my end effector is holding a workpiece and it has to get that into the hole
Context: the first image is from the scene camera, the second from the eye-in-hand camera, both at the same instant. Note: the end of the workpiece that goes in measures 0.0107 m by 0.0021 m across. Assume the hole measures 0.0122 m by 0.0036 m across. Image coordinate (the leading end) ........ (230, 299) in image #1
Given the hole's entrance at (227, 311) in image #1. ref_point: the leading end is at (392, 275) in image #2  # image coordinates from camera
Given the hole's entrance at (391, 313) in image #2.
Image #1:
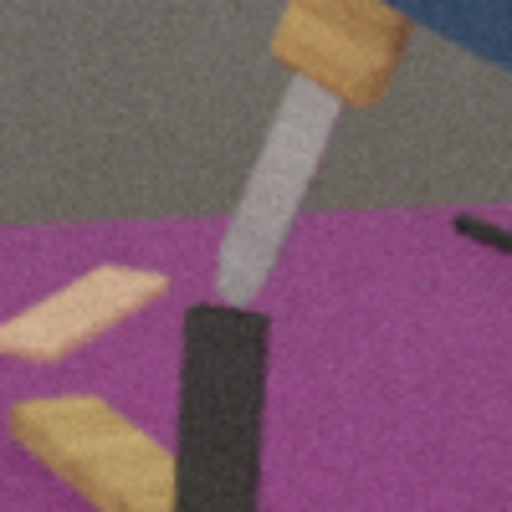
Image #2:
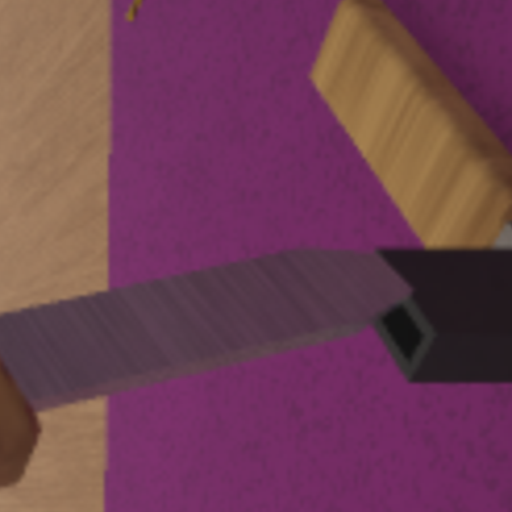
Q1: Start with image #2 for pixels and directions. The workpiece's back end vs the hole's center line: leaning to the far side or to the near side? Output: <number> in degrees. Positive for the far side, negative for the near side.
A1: -16
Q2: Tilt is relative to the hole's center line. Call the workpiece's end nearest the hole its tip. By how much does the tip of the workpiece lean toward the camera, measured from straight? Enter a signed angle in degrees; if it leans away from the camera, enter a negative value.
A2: -16°
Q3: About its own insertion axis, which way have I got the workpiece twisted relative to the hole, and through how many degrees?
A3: Clockwise, through 8 degrees.
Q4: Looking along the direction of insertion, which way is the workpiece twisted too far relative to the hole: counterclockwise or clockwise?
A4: clockwise
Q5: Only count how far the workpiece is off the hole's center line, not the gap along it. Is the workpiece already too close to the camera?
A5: Yes
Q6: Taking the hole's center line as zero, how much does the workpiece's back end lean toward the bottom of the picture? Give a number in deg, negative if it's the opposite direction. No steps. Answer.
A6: 11
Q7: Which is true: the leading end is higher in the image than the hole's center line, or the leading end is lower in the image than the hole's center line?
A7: Higher
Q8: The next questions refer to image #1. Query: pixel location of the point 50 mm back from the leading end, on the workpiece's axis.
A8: (330, 66)
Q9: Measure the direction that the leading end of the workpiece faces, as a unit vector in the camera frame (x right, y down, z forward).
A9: [-0.38, 0.87, 0.32]
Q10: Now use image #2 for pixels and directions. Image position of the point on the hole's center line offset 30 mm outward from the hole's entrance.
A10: (104, 312)
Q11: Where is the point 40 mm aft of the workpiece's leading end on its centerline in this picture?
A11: (50, 354)
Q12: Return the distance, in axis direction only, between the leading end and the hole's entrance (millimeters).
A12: 1 mm
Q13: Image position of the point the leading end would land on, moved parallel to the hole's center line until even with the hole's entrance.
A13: (403, 275)
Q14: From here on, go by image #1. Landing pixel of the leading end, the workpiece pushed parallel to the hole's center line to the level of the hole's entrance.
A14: (230, 305)
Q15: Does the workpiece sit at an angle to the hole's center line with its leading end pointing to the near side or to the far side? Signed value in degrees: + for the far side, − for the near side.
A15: 7
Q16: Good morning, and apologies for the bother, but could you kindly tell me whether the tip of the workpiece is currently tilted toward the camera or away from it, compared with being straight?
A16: Away
